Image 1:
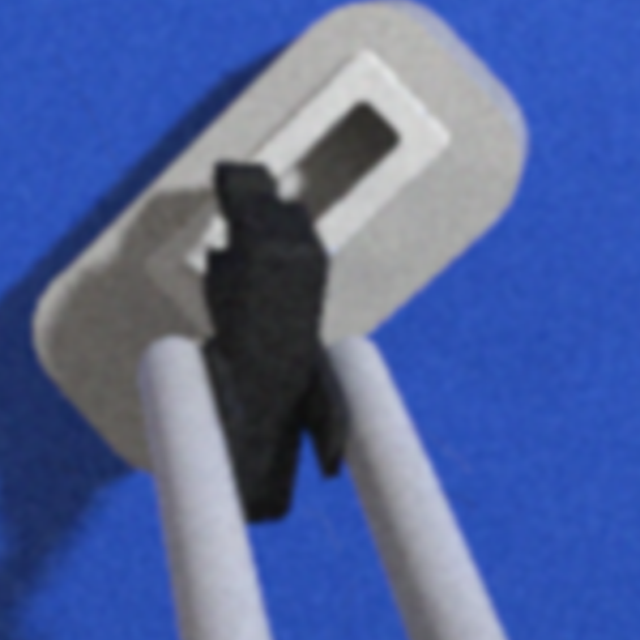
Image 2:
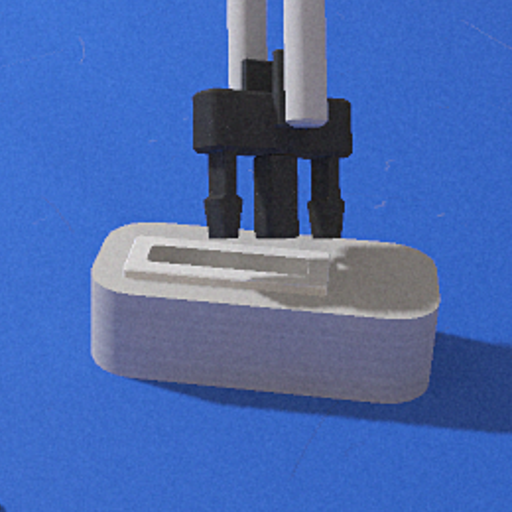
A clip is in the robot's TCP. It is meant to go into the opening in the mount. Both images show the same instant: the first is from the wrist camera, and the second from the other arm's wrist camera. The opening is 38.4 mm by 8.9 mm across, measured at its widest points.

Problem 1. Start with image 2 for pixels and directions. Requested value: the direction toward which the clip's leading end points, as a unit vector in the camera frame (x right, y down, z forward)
[0.02, 1.00, -0.07]

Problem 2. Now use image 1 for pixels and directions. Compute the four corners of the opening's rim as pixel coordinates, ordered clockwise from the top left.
(180, 268), (363, 93), (405, 139), (220, 312)

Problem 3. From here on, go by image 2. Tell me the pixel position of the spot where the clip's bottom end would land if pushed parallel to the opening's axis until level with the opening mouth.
(275, 263)

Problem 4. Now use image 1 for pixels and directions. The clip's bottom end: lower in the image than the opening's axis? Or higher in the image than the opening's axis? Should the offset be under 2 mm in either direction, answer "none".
Lower

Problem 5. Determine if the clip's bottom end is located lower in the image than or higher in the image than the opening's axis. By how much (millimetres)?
Lower, 8.4 mm

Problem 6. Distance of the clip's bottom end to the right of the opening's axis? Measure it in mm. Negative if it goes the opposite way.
-7.2

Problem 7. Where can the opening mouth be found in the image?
(290, 206)

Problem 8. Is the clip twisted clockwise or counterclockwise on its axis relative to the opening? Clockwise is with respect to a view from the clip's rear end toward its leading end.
Counterclockwise

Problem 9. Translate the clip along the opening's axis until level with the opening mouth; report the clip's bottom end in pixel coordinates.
(240, 258)

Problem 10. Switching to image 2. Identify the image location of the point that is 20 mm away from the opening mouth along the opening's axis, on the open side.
(232, 182)

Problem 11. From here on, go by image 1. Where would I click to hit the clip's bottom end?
(229, 268)

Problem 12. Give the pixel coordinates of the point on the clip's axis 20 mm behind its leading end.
(252, 340)

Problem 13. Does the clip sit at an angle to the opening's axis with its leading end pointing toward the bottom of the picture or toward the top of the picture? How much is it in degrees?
Up, 14°

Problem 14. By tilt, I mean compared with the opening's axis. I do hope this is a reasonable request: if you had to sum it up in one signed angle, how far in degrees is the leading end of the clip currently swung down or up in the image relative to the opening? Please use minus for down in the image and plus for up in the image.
+14°

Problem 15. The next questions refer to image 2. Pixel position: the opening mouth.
(228, 259)

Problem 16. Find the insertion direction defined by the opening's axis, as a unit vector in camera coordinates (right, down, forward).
[-0.04, 0.91, 0.41]

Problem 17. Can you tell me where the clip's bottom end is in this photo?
(276, 238)

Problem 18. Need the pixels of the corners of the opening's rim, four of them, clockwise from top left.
(152, 244), (310, 258), (308, 276), (145, 261)

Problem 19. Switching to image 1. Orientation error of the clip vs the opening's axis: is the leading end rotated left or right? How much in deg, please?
Left, 24°
